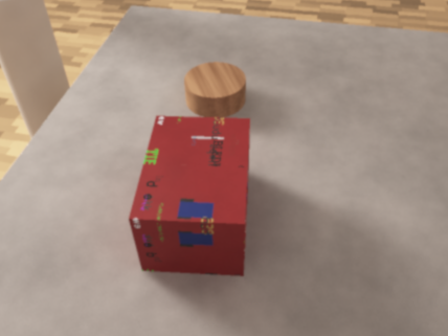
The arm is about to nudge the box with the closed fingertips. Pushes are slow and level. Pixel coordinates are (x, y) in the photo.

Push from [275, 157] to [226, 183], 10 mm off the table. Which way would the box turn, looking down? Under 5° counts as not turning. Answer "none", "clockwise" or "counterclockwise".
counterclockwise
